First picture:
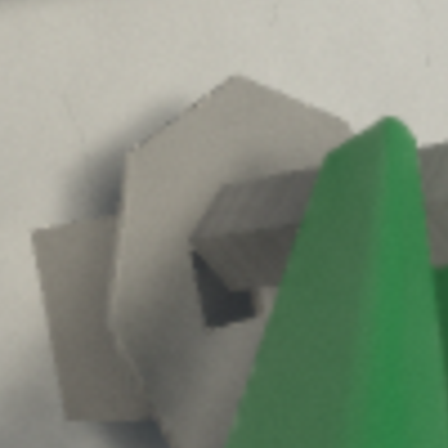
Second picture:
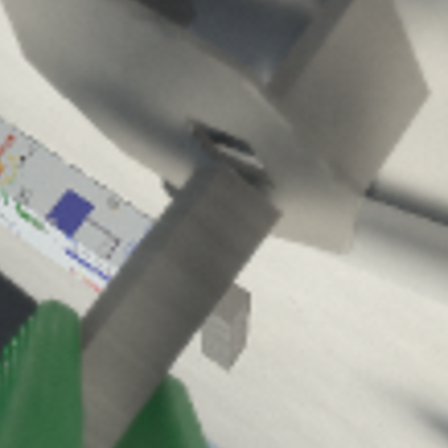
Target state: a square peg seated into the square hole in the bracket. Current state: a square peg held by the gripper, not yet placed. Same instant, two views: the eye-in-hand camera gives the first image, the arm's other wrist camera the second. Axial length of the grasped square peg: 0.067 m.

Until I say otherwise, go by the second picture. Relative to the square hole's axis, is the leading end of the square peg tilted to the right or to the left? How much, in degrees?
2 degrees right
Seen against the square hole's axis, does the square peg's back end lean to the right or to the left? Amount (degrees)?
2 degrees left
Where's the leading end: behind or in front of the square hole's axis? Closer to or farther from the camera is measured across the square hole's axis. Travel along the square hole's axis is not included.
Behind
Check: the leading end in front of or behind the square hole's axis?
Behind
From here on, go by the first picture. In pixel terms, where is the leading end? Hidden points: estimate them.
[226, 238]
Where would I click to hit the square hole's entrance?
[228, 284]
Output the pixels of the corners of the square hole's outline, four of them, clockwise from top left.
[191, 251], [249, 238], [264, 315], [206, 332]
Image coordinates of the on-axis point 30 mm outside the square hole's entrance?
[405, 262]
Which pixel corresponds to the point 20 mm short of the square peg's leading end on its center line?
[344, 219]
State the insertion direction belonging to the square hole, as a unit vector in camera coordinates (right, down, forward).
[-0.77, 0.14, 0.62]
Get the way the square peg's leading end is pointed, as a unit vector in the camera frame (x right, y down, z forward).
[-0.79, 0.15, 0.59]
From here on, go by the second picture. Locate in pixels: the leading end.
[239, 189]
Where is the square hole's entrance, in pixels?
[228, 151]
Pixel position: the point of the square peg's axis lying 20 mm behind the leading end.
[145, 315]
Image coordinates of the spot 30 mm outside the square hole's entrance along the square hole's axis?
[86, 350]
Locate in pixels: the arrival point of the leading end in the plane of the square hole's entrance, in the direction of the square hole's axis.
[247, 177]
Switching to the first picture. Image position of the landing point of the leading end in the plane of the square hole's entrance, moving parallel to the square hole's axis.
[217, 239]
